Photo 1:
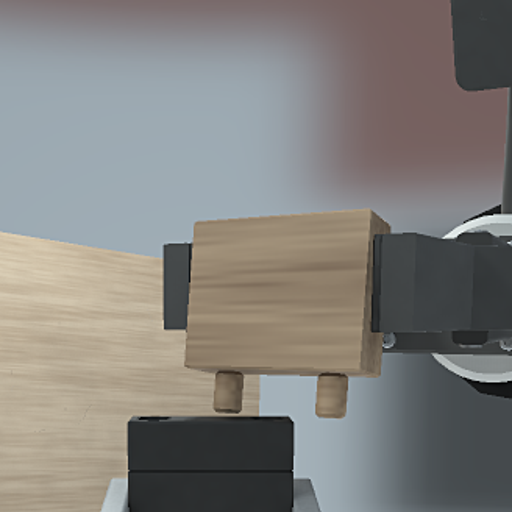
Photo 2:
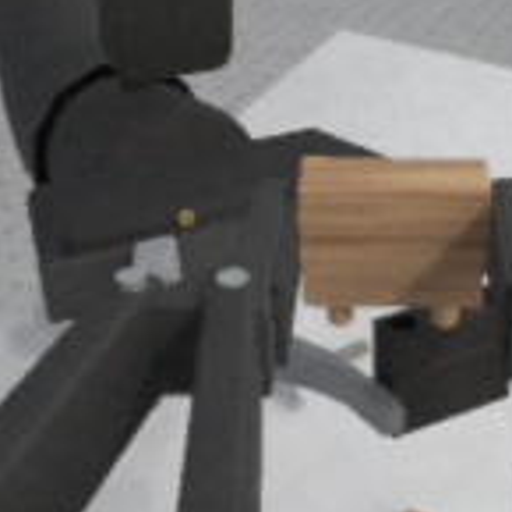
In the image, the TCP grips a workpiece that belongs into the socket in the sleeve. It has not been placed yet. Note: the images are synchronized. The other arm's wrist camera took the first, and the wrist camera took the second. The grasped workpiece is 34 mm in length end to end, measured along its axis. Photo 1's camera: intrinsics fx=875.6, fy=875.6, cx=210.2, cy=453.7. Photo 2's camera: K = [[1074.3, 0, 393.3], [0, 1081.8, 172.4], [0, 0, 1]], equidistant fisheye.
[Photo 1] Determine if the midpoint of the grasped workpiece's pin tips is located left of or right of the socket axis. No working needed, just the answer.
Right

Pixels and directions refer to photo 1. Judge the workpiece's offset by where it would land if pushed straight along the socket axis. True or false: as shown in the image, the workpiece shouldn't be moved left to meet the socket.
False

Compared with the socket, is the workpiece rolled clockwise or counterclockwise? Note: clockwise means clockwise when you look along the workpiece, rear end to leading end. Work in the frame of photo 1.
Clockwise

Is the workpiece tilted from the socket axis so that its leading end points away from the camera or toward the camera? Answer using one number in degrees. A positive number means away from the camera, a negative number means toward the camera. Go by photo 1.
-9

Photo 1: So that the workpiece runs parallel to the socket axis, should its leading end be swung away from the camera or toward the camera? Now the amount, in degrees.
Away, 9°

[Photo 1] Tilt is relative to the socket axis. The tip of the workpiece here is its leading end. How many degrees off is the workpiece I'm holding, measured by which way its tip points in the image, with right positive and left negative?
-4°

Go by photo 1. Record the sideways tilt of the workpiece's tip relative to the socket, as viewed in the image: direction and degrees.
Left, 4°

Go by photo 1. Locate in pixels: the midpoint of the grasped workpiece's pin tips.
(277, 415)

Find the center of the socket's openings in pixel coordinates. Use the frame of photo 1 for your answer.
(210, 418)

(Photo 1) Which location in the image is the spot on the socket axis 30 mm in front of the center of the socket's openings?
(210, 242)

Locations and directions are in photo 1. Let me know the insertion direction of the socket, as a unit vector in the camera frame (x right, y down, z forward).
[0.00, 0.99, 0.16]

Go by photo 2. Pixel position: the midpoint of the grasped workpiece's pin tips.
(392, 320)

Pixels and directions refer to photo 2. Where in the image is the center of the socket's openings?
(445, 309)

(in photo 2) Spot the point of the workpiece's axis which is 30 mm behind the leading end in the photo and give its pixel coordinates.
(394, 190)

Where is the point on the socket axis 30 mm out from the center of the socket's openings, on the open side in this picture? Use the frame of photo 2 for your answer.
(448, 168)

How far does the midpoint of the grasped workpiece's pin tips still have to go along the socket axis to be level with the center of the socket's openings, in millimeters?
0.6 mm

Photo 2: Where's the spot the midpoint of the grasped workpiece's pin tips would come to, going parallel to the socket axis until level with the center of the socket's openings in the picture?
(392, 323)

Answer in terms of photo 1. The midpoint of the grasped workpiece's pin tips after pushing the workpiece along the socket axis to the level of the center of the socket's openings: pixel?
(276, 418)
